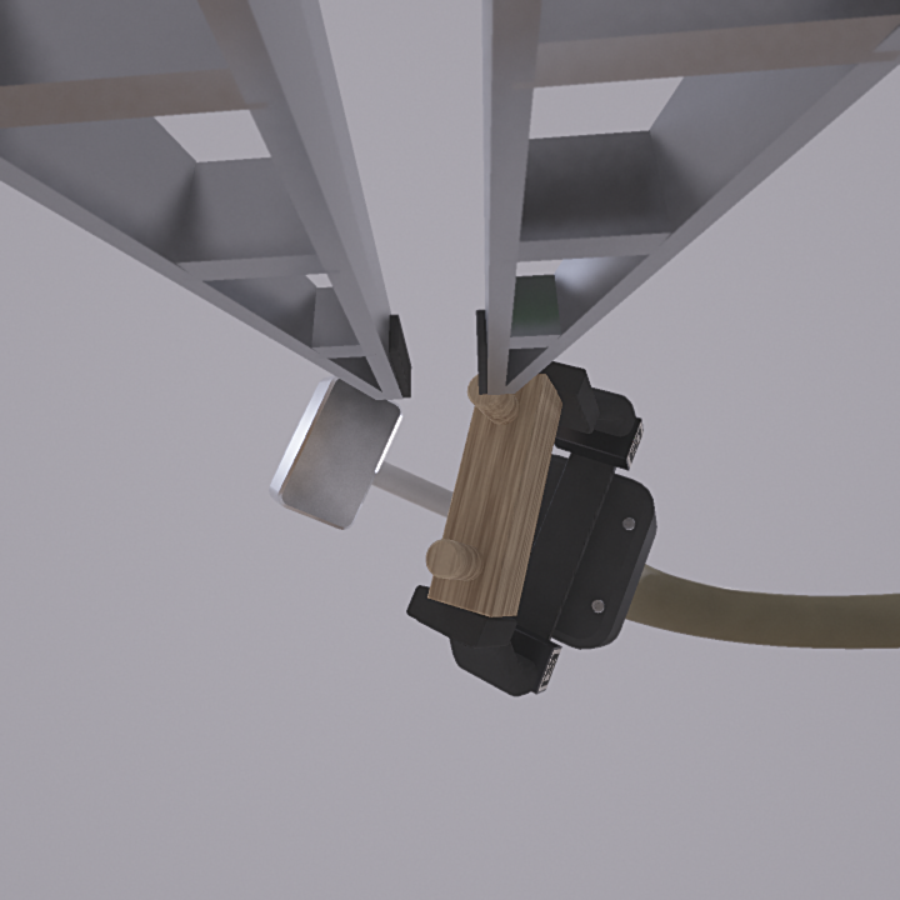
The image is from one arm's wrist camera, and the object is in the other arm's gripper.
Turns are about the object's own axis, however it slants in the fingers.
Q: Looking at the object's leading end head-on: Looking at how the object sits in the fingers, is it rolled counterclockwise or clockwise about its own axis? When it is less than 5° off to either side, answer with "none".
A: counterclockwise
